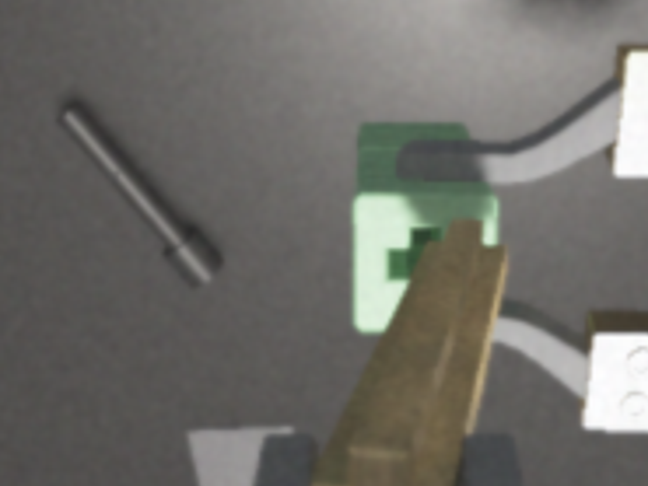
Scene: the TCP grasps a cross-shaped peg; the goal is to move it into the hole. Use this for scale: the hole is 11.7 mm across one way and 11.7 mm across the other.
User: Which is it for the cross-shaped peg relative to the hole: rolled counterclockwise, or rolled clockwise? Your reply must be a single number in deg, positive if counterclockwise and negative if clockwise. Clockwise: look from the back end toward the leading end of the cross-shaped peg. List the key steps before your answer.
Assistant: Across its leading end, its midline runs from [431, 256] to [503, 260]
Matched to the hole, that would run from [431, 256] to [503, 260]
So it's rolled about 0°
Final answer: 0
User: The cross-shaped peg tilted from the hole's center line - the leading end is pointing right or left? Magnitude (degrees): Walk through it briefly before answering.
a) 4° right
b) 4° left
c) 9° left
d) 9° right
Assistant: Leading end at [467, 258]
50 mm back along its center line: [424, 381]
If it were straight, that would be at [504, 402]
The difference has a component of 74.7 px left
At about 9.65 px/mm, that's 74.7 / 9.65 = 7.7 mm
Its back end leans asin(7.7 / 50) = 9° that way, so its leading end points right
Final answer: d
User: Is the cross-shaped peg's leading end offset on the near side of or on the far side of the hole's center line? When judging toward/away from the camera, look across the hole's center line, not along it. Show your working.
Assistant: Leading end at [467, 258], hole at [424, 265]
Gap along the axis ≈ 10.7 mm
Pushed straight in, it lands at [461, 237]
Its miss has a component of 19.5 px to the near side
Scale that way ≈ 6.36 px/mm
Offset = 19.5 / 6.36 = 3.1 mm
Final answer: Near side
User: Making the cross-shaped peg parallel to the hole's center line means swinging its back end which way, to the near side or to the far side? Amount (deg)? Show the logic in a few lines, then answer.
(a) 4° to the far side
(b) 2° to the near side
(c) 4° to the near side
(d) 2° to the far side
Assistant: Leading end at [467, 258]
50 mm back along its center line: [424, 381]
If it were straight, that would be at [504, 402]
The difference has a component of 33.7 px to the near side
At about 8.79 px/mm, that's 33.7 / 8.79 = 3.8 mm
Its back end leans asin(3.8 / 50) = 4° that way, so its leading end points to the far side
Final answer: a
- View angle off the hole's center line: 17°
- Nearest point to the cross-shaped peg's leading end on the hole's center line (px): [427, 287]
